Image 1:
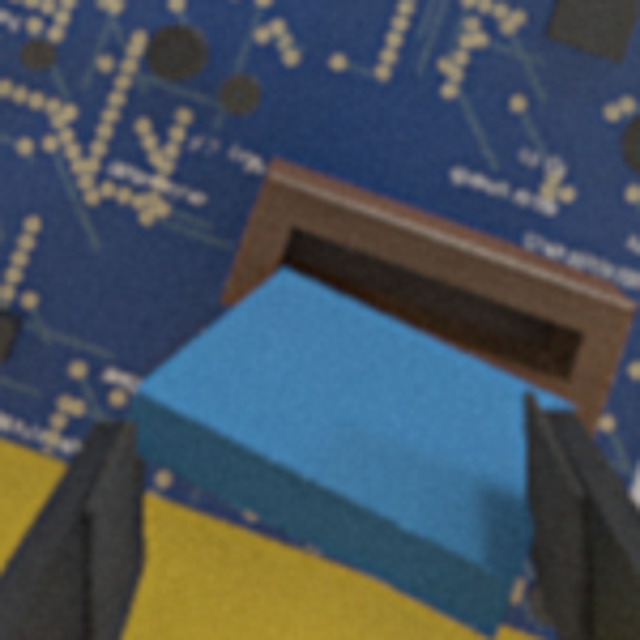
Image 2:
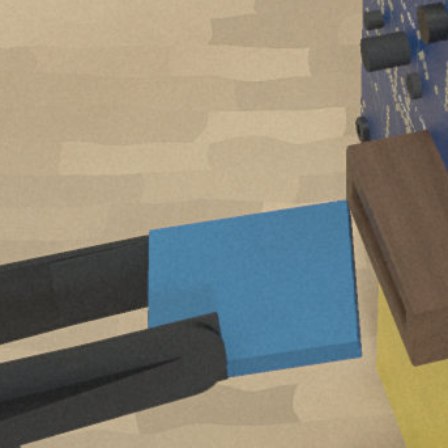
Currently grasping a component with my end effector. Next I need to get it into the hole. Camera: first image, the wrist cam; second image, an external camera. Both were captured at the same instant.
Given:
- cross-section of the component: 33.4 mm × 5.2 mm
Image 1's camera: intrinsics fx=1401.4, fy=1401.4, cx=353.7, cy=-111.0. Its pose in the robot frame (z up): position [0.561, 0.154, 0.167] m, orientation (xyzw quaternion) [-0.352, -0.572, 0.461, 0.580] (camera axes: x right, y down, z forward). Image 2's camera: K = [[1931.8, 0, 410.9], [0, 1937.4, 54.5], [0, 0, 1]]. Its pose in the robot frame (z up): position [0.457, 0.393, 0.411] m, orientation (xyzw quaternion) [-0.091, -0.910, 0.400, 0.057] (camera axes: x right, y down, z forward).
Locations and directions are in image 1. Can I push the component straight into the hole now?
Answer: Not yet. Swing the component's tail end 16° right and 5° up in the image, pivoting on its leading end. Shift the component 1.7 mm right and 4.6 mm up in the image. Then slide it straight in.
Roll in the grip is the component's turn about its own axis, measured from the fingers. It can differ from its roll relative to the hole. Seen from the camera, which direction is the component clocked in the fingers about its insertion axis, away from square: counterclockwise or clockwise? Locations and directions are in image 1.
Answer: clockwise
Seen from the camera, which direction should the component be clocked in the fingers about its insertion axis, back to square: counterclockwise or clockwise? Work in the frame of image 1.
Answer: counterclockwise
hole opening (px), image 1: (429, 304)
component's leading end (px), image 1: (416, 357)
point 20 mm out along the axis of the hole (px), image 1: (443, 345)
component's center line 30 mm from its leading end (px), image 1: (339, 467)
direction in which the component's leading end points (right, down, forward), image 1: [0.26, 0.01, 0.96]
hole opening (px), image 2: (378, 253)
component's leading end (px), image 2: (354, 276)
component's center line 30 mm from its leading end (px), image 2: (197, 300)
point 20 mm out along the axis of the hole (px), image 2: (273, 276)
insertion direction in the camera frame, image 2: [0.95, -0.18, 0.25]
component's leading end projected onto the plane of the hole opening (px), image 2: (377, 271)
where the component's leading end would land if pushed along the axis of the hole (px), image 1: (414, 347)
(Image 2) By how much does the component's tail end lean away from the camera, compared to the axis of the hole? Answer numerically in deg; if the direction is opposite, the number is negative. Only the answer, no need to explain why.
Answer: +16
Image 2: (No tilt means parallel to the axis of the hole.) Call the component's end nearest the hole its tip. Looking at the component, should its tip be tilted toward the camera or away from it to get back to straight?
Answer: away
